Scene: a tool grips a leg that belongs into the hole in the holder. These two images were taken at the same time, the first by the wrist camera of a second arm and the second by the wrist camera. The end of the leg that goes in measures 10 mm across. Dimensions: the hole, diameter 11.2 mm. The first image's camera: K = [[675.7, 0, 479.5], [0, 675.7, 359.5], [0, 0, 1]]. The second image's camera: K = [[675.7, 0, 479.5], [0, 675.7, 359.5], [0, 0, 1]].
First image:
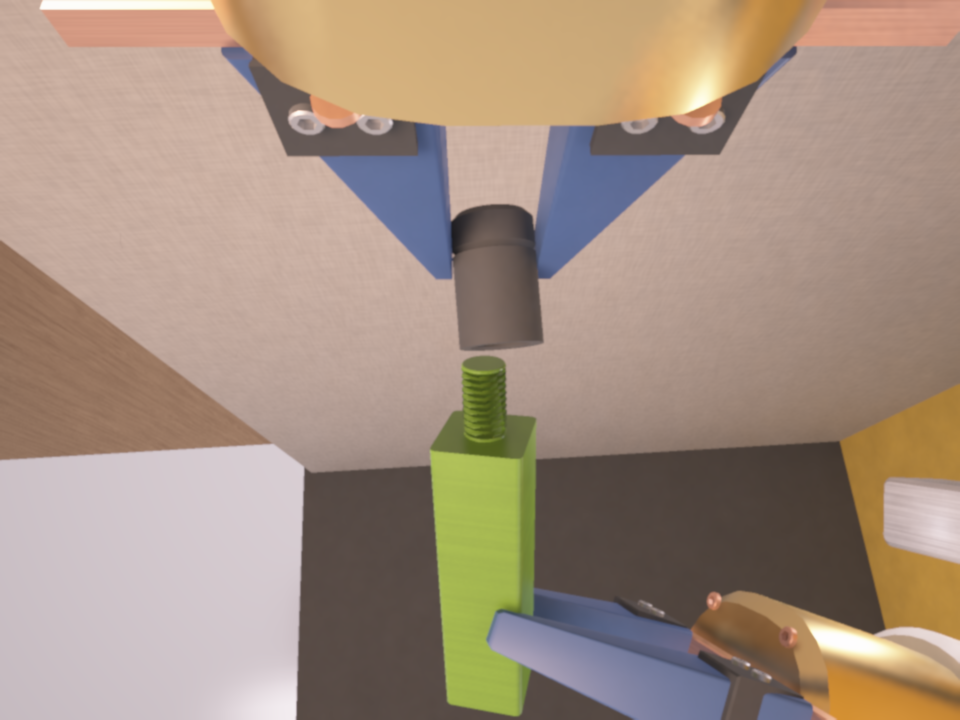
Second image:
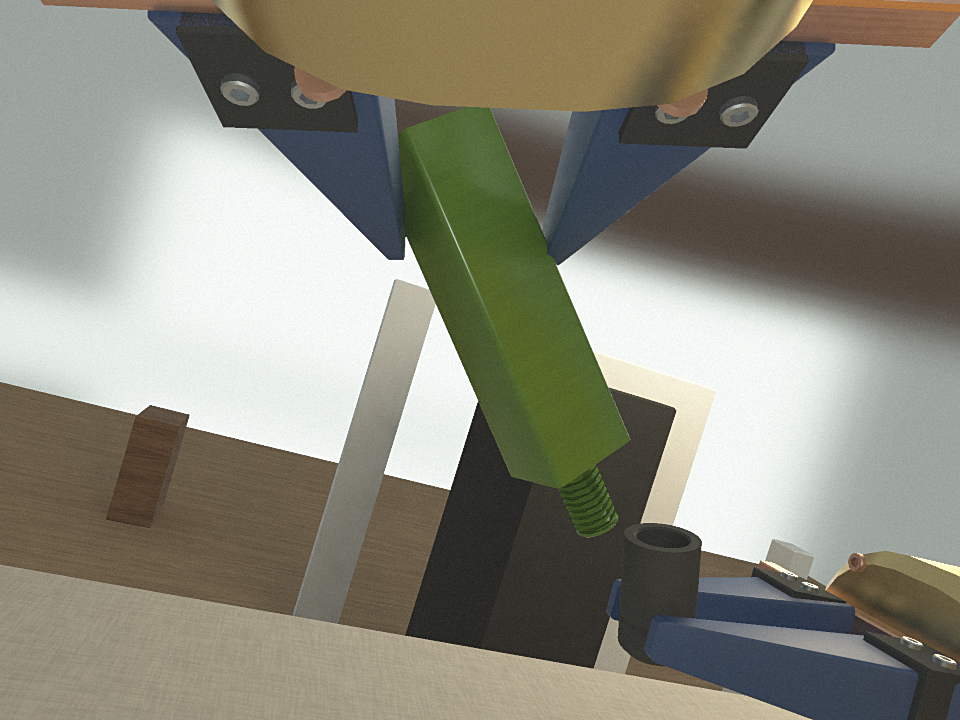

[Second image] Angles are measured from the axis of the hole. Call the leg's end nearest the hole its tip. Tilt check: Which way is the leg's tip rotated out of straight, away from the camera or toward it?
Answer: The tip is rotated 9.9° away from the camera.
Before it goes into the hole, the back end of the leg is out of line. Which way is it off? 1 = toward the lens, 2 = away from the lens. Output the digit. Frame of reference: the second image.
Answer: 1
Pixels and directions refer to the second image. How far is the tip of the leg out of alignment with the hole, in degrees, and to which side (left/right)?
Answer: 23.7 degrees, right
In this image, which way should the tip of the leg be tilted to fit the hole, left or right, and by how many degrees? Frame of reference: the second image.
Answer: Left, 23.7 degrees
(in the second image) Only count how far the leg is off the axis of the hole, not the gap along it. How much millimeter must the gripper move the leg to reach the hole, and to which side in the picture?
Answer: 13.9 mm to the right
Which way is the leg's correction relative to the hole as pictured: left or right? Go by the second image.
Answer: Right
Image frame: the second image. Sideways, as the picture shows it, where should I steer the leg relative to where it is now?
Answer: Further right
